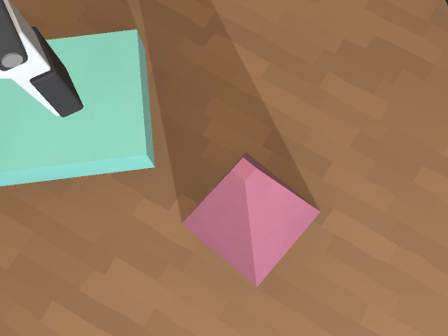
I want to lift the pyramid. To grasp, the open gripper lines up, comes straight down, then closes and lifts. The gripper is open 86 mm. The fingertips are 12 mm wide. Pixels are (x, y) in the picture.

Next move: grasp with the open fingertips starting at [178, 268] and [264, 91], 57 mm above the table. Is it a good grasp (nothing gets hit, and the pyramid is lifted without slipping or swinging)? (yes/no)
yes
